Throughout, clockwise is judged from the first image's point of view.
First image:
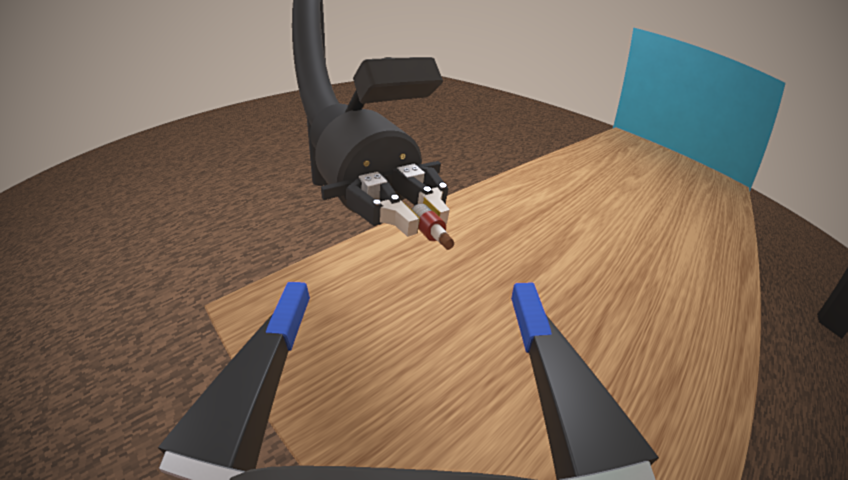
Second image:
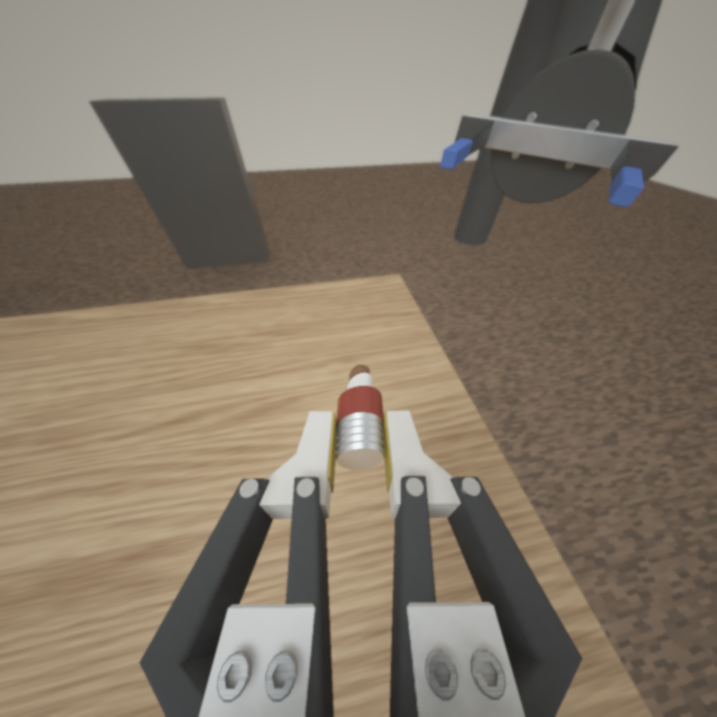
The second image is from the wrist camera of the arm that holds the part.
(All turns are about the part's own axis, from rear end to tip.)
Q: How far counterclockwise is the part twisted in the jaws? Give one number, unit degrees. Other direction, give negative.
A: +30
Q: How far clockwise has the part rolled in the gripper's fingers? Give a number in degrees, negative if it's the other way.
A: -30
